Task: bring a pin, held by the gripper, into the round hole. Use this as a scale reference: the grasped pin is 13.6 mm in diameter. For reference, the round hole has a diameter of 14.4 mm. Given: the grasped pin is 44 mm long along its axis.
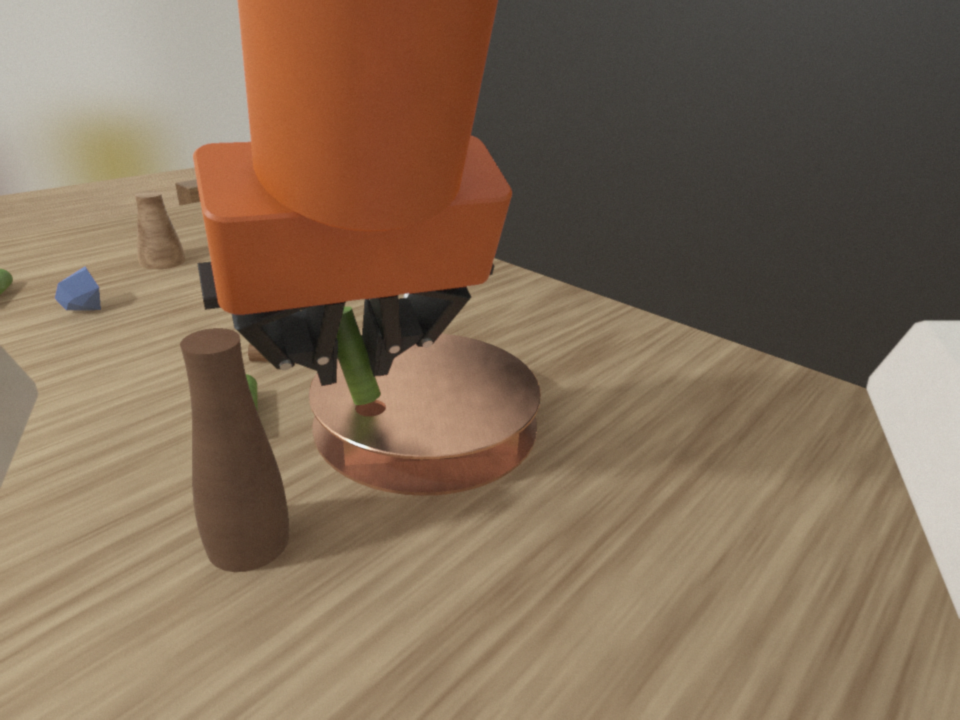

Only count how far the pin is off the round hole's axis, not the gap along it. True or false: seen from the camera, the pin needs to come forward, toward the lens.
True
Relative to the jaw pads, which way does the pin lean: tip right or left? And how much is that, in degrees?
right, 12.4°
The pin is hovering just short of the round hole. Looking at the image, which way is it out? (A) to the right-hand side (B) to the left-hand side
B
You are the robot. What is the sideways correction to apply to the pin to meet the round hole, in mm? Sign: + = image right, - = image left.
+1.3 mm
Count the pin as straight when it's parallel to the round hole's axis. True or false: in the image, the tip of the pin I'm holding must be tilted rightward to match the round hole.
False
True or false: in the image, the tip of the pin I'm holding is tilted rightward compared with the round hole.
True
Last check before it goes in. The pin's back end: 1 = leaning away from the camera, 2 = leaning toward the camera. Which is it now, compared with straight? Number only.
1
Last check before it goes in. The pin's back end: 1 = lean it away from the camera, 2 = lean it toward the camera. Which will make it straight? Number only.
2
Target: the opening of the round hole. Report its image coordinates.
(370, 407)
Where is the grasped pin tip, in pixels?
(367, 397)
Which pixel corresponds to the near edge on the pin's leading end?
(366, 403)
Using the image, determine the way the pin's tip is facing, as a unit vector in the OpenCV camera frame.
[0.25, 0.89, 0.37]
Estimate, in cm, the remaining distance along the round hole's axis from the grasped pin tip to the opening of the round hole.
0.22 cm
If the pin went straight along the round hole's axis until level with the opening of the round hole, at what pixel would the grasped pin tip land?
(367, 401)
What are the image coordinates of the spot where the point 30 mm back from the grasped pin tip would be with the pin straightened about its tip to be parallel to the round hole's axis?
(364, 341)
